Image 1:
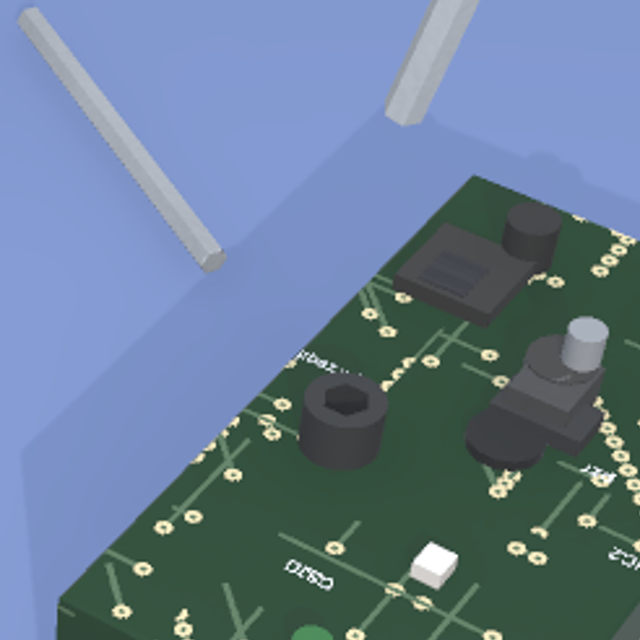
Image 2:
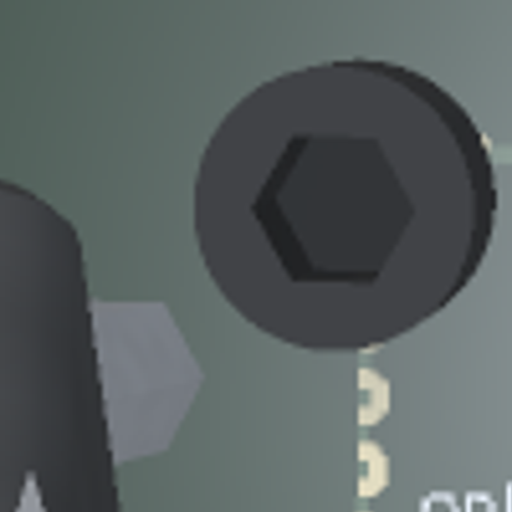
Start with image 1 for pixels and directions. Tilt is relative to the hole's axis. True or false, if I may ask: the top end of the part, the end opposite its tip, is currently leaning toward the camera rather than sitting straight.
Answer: True
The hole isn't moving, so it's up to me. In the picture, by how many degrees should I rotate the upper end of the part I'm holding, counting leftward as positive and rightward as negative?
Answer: 12°
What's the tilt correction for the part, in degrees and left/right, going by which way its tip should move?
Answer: 12° right
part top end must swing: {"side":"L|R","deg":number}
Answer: {"side":"L","deg":12}
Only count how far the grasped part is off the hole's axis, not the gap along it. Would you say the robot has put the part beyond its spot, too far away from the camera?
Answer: Yes
